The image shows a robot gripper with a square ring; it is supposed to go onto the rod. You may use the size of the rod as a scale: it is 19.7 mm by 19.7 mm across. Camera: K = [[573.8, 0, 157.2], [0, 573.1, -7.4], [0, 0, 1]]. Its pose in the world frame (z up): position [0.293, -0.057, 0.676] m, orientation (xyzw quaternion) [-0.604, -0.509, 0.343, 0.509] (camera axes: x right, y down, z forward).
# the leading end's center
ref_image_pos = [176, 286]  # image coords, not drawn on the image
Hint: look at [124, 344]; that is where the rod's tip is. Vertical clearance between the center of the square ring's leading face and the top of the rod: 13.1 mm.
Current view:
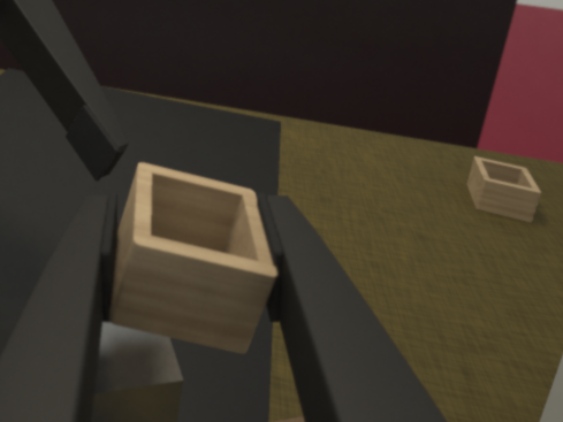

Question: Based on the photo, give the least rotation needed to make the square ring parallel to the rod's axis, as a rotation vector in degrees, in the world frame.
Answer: [9, -3, 0]
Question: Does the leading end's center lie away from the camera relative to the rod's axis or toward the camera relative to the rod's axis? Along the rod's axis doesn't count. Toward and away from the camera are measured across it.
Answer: away
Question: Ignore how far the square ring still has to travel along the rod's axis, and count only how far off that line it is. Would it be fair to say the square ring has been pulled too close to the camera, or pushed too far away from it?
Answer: pushed
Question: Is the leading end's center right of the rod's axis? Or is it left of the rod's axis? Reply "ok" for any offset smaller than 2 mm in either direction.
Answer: right
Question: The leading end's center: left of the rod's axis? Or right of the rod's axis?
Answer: right
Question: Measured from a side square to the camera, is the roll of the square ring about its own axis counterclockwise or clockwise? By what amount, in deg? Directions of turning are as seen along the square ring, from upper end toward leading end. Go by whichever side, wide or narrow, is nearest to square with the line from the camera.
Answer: 15 degrees counterclockwise
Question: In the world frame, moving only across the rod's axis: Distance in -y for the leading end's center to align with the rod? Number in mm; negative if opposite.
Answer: 9.8
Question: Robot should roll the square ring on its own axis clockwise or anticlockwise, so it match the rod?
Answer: anticlockwise
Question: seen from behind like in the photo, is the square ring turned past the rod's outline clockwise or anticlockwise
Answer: clockwise
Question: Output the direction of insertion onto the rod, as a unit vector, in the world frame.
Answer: [0.00, 0.00, -1.00]
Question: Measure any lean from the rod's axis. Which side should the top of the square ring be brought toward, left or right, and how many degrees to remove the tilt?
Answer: Left, 9°
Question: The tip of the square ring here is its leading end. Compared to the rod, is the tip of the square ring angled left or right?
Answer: Left.
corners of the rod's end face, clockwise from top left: [72, 313], [158, 303], [183, 380], [83, 395]
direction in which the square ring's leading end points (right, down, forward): [-0.27, 0.93, 0.24]
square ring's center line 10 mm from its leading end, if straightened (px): [181, 245]
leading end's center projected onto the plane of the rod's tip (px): [169, 337]
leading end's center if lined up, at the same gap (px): [130, 292]
